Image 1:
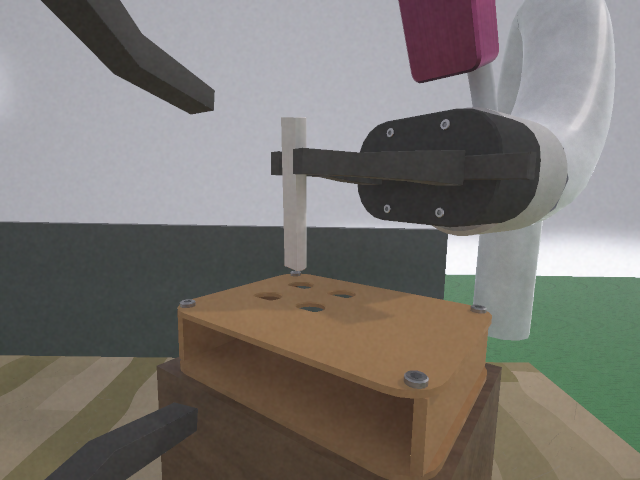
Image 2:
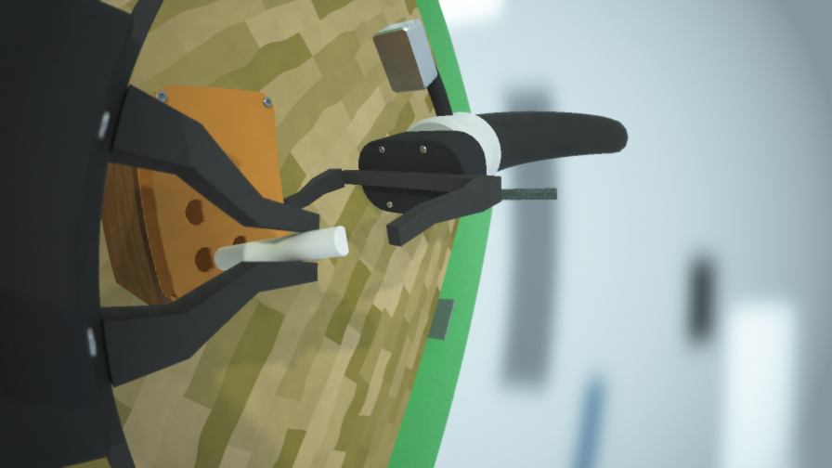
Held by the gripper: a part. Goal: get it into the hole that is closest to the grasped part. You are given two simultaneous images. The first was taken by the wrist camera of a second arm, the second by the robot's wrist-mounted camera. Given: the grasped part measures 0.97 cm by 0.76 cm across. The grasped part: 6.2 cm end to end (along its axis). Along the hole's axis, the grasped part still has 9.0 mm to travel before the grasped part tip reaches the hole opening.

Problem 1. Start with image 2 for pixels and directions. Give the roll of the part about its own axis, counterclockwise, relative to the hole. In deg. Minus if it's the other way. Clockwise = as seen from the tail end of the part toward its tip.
-7
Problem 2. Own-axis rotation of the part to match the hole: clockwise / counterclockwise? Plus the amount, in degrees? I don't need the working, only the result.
counterclockwise, 7 degrees
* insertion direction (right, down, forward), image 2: [-0.91, -0.01, 0.41]
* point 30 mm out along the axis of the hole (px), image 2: [242, 265]
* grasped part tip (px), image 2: [222, 259]
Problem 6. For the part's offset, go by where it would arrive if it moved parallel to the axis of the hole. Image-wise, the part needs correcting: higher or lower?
Lower
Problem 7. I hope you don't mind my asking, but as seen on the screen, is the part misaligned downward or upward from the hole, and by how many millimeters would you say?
Upward, 1.3 mm
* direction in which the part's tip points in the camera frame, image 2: [-0.95, 0.14, 0.28]
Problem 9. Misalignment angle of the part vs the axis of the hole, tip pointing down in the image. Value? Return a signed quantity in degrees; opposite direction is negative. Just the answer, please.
+10
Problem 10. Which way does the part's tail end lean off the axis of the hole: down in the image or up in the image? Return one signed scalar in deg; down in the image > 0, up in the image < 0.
-10
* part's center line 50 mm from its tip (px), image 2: [313, 245]
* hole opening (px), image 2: [206, 259]
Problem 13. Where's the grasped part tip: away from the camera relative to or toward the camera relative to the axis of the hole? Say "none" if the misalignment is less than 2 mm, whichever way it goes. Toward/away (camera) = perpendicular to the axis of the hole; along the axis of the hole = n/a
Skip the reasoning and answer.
away
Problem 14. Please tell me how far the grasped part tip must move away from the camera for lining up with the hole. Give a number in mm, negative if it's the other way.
-3.6
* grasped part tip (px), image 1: [295, 266]
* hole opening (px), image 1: [301, 285]
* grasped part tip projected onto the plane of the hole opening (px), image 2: [213, 257]
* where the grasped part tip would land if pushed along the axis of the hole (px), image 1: [295, 286]
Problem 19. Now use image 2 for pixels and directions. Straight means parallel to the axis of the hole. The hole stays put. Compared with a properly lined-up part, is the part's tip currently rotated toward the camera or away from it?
The tip is rotated 6° toward the camera.
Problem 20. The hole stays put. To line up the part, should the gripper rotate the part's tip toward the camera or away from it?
Rotate the tip 6° away from the camera.
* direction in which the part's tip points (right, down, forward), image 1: [-0.01, 0.94, 0.34]
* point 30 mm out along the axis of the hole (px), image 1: [301, 218]
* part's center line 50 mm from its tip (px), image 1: [293, 148]
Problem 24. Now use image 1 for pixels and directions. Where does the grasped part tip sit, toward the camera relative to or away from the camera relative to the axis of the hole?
toward
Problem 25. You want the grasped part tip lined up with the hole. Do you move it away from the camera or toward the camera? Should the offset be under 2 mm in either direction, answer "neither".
away
